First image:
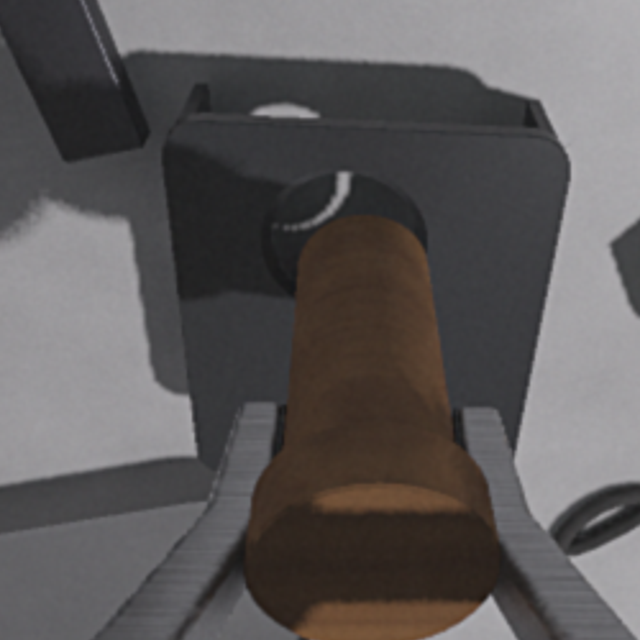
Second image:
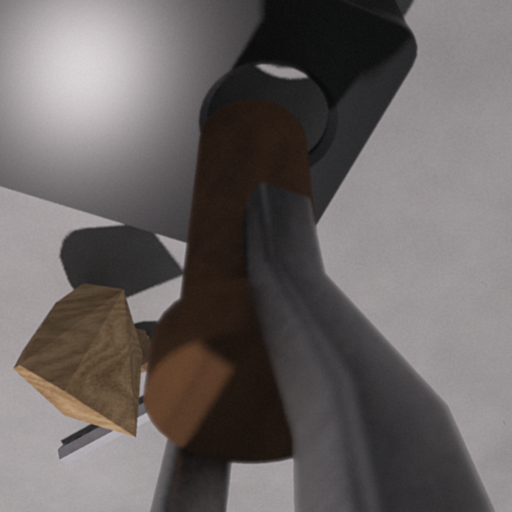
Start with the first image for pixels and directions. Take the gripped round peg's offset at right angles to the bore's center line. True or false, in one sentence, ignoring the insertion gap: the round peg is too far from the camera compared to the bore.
True, it is too far from the camera.
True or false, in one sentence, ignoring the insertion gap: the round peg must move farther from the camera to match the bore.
False, it must not move farther from the camera.
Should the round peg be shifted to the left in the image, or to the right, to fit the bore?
It should be shifted to the left.
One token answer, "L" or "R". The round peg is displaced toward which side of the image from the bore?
R
